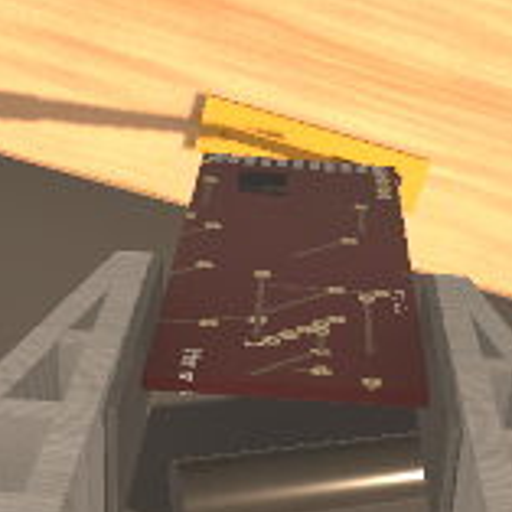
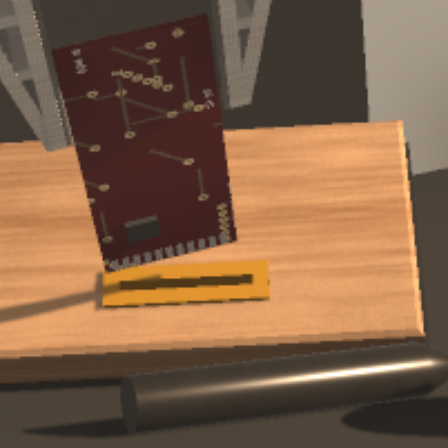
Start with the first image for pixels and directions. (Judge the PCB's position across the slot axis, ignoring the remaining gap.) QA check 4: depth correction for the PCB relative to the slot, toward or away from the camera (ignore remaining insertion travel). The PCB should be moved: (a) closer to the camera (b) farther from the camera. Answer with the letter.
b
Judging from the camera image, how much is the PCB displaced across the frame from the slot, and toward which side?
1.6 mm toward the left
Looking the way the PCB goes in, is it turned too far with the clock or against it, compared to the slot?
Against it
